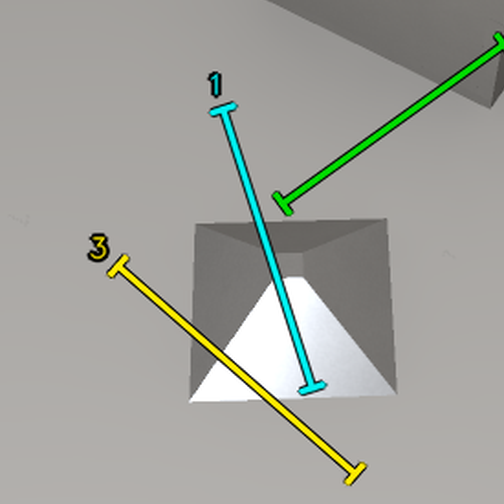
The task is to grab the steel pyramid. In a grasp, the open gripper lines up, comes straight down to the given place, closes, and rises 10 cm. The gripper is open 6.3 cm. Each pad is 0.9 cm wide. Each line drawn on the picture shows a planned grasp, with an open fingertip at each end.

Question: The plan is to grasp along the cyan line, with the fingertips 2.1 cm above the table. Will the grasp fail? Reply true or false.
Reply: true
